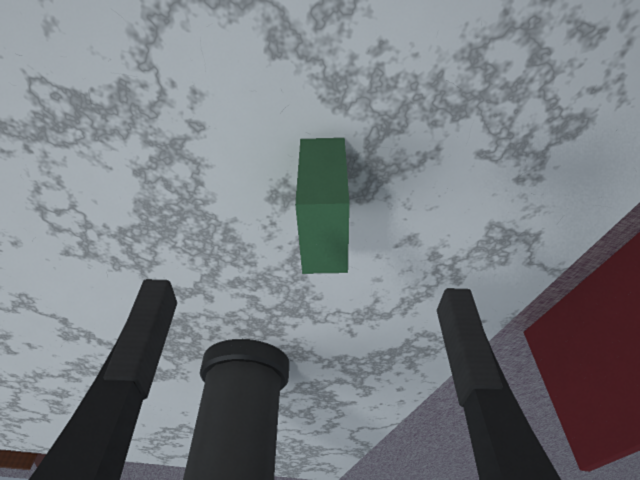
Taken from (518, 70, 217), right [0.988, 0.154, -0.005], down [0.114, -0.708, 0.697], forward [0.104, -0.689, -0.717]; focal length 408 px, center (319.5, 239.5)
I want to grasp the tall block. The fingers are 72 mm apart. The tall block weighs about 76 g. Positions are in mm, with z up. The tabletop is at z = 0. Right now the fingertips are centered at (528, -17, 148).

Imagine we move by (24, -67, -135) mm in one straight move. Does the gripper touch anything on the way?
No

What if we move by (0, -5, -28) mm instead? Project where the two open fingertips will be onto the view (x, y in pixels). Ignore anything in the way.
(198, 233) and (416, 240)

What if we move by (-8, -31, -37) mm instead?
(185, 263) and (372, 269)

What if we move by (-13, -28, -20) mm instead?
(159, 291) and (365, 297)

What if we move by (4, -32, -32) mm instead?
(216, 278) and (404, 283)

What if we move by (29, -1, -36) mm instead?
(288, 220) and (496, 227)

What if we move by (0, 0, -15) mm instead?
(187, 251) and (429, 259)

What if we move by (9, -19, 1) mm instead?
(209, 336) and (447, 343)
